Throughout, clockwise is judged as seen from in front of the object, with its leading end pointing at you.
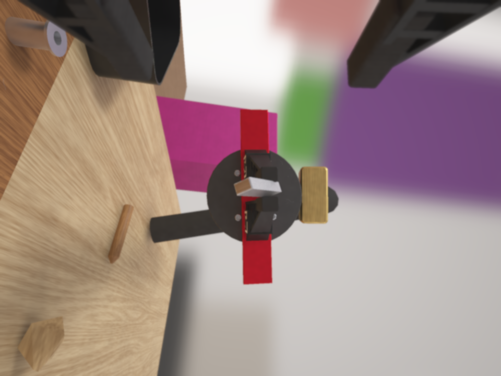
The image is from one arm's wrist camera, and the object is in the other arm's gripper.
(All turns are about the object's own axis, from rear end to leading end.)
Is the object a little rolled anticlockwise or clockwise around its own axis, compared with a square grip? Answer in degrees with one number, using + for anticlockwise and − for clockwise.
18

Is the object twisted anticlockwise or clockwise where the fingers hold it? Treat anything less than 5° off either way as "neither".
anticlockwise

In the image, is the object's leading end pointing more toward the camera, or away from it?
toward
